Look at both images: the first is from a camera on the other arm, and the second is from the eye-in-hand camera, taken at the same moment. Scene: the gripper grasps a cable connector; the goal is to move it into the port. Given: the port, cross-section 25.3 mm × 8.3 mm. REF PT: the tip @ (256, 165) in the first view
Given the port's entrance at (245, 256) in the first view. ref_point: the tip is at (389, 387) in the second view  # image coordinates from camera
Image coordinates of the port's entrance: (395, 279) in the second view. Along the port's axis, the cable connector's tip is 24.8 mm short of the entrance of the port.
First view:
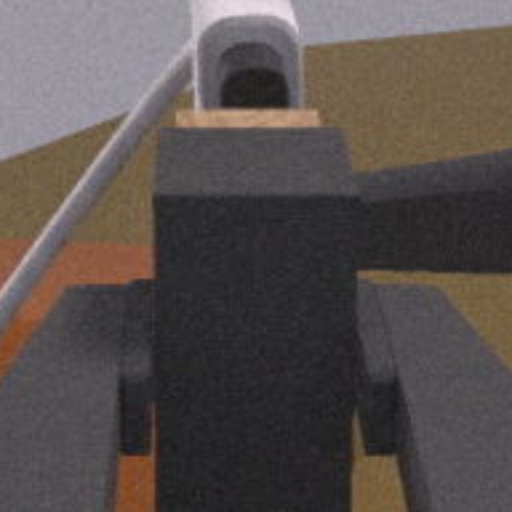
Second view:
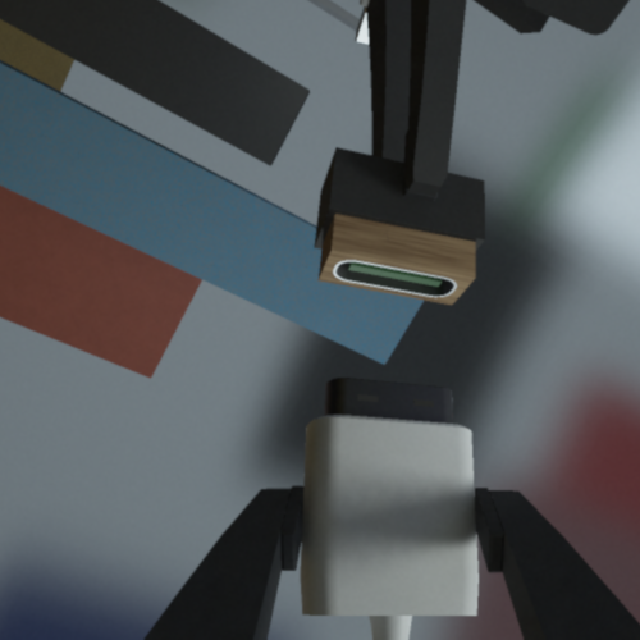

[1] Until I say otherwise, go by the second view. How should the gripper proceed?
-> Tilt the cable connector's back end 3° to the left and 3° nearer to the camera, pivoting on its tip. Turn it 2° anticlockwise, as seen from its back end. Shift the cable connector 2.0 mm further from the camera. Then slide it straight in.
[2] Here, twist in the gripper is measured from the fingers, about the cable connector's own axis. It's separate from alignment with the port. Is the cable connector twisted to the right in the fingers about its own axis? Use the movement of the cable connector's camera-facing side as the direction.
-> Yes
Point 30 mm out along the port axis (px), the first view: (238, 144)
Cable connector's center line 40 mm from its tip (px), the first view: (236, 40)
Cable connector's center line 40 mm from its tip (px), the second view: (390, 614)
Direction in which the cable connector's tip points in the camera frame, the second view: [0.01, -0.93, 0.38]
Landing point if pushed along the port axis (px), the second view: (395, 274)
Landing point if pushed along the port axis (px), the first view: (265, 260)
